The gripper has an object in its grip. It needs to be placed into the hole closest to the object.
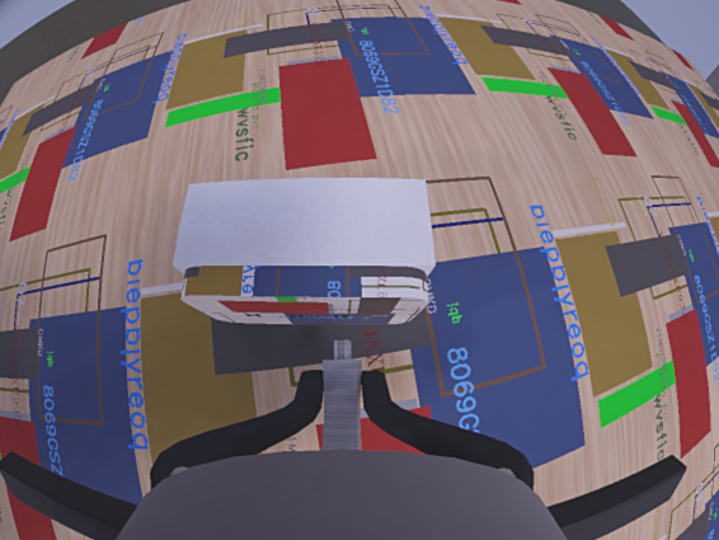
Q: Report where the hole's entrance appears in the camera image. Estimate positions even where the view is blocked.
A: (340,316)
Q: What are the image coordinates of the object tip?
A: (342,341)
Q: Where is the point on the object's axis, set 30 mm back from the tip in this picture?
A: (342,441)
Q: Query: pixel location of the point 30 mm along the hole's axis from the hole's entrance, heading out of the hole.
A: (339,416)
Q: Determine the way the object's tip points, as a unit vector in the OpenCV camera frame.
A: [0.01, -0.95, 0.31]
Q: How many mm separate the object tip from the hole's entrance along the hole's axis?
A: 7.5 mm
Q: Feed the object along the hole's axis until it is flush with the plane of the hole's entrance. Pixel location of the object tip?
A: (342,316)
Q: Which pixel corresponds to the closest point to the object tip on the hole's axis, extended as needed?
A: (339,341)
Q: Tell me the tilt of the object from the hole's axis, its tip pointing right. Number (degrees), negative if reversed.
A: 0
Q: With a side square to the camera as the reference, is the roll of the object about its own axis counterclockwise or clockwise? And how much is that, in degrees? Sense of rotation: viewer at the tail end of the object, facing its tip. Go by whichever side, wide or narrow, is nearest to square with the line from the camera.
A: Unclear from this view: somewhere between 7° clockwise and 34° counterclockwise. A closer look or another angle would help.
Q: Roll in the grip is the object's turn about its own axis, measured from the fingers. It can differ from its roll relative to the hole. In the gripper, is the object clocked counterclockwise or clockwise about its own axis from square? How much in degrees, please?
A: Unclear from this view: probably between 20° clockwise and 21° counterclockwise. I'd look again from closer, or from another side.
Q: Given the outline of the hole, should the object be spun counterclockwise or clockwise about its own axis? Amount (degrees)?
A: Can't tell exactly from this view: probably between 25° clockwise and 16° counterclockwise. A closer look or another angle would help.
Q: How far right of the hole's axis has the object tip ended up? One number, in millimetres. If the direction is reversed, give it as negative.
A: 0.9
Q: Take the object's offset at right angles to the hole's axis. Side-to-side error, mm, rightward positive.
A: 0.9 mm
